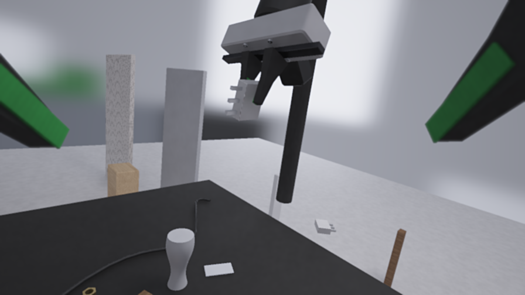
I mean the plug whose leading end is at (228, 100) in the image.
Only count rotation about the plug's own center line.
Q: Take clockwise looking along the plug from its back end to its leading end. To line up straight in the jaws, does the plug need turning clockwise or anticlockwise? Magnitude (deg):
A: Clockwise, 19°

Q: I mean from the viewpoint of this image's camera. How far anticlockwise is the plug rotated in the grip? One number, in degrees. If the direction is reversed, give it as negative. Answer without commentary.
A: -19

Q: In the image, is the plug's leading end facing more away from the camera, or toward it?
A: Toward
